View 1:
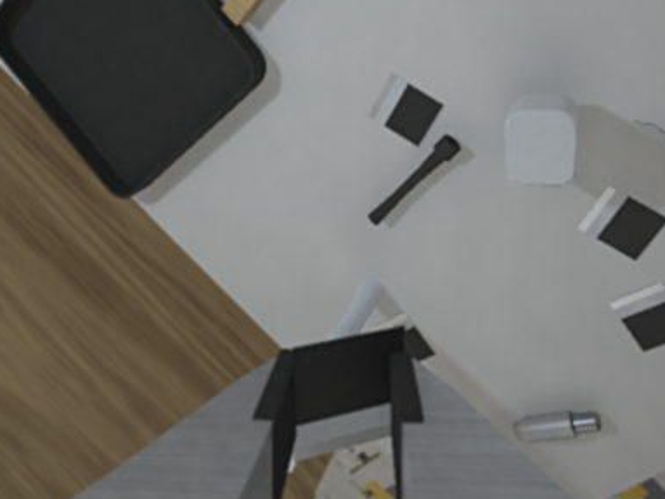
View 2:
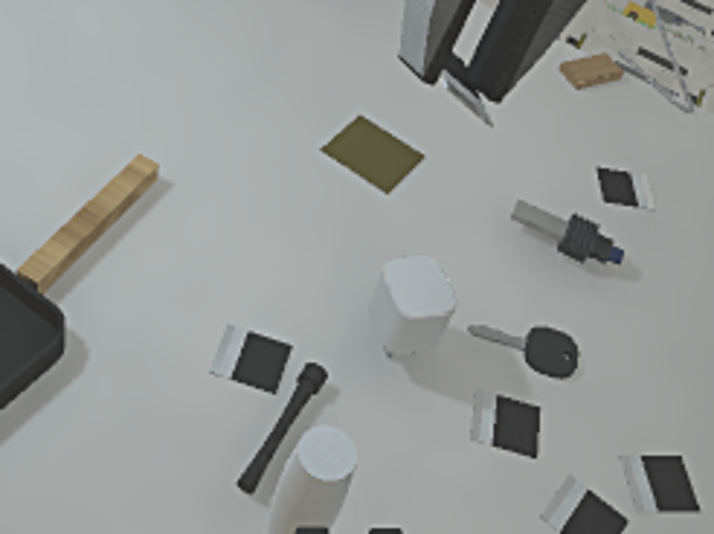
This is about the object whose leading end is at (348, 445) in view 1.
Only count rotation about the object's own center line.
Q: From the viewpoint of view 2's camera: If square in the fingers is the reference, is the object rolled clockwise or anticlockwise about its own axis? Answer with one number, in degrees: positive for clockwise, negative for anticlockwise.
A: 21
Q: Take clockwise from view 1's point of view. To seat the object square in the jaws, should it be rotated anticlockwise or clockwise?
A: clockwise
